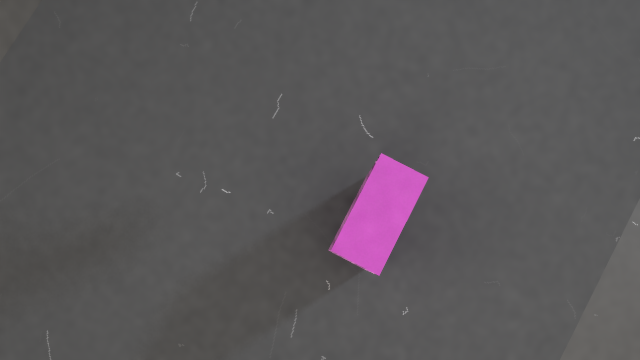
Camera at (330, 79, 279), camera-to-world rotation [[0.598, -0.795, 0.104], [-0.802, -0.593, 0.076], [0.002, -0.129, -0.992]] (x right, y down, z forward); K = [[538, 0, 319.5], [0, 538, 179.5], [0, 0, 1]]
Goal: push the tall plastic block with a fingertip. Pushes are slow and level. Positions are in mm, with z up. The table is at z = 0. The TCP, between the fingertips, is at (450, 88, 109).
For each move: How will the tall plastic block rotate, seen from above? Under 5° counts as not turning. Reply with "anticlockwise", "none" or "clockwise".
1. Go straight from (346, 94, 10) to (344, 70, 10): anticlockwise
